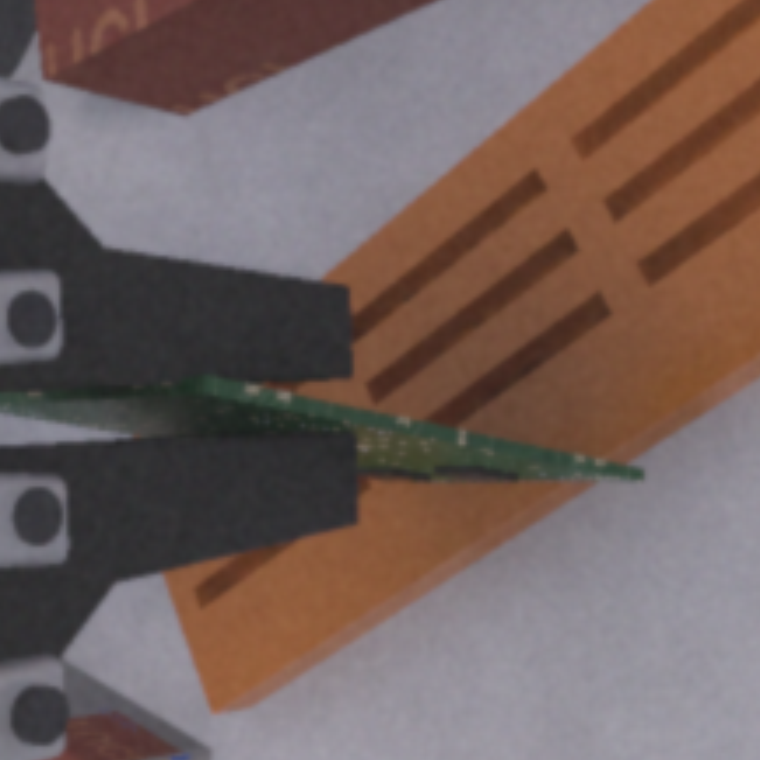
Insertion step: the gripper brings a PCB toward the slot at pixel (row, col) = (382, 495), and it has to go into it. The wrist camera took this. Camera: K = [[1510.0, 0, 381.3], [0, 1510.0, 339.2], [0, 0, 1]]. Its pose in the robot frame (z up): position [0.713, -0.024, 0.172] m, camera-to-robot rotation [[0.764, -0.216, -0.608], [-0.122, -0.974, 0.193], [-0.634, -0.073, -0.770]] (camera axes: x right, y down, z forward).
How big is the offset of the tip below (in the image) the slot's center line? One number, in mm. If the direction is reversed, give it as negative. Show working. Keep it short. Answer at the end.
Tip at (522, 476), slot at (495, 382)
Gap along the axis ≈ 2.3 mm
Pushed straight in, it lands at (532, 476)
Its miss has a component of 92.3 px down in the image
Scale that way ≈ 7.68 px/mm
Offset = 92.3 / 7.68 = 12.0 mm
=> +12.0
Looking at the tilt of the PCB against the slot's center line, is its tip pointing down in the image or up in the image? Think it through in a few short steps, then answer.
Tip at (522, 476)
50 mm back along its center line: (229, 421)
If it were straight, that would be at (247, 474)
The difference has a component of 51.6 px up in the image
At about 9.73 px/mm, that's 51.6 / 9.73 = 5.3 mm
Its rear end leans asin(5.3 / 50) = 6° that way, so its tip points down in the image
=> down
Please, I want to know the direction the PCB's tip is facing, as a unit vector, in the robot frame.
[0.04, -0.12, -0.99]
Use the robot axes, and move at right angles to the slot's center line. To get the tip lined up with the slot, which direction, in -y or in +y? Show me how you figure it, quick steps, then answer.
Move down in the image ≈ -12.0 mm, along [-0.22, -0.98, 0.00]
Move away from the camera ≈ 6.4 mm, along [-0.98, 0.22, 0.00]
y: -12.0 × -0.98 + 6.4 × 0.22 = 13.2 mm
=> +y
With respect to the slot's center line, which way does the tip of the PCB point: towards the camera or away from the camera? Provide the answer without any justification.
towards
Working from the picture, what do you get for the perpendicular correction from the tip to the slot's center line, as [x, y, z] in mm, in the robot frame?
[-3.6, 13.1, 0.0]
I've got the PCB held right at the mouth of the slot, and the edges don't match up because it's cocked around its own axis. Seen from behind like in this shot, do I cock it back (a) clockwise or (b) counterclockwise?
b
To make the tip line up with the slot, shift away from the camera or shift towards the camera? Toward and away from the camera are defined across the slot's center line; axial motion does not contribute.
away
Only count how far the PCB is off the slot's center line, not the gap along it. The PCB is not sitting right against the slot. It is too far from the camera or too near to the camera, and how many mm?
Too near to the camera, by 6.4 mm.
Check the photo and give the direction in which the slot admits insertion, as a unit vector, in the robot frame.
[0.00, 0.00, -1.00]
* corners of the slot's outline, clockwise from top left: (390, 443), (599, 289), (612, 314), (400, 466)
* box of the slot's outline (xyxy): [390, 289, 612, 466]
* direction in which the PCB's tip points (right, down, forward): [0.67, 0.18, 0.72]
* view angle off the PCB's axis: 38°
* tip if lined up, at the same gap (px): (485, 381)
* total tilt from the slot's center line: 7°
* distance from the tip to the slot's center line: 13.6 mm
